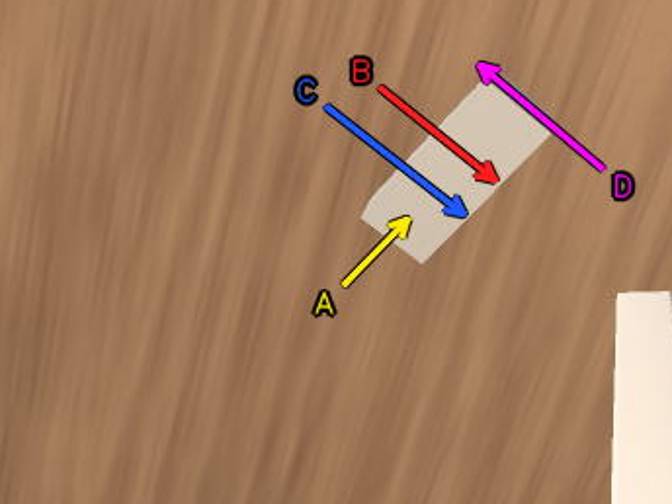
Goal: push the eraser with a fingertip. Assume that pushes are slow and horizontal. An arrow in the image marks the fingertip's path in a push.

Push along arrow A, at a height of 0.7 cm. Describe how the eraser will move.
It slides along with almost no turn.
